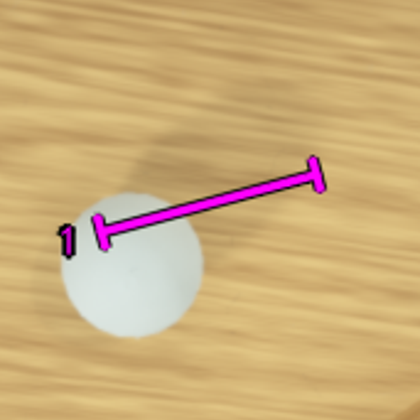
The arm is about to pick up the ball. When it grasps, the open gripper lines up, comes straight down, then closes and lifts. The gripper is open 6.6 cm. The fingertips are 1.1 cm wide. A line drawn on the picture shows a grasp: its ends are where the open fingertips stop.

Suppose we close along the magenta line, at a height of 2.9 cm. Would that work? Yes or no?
No
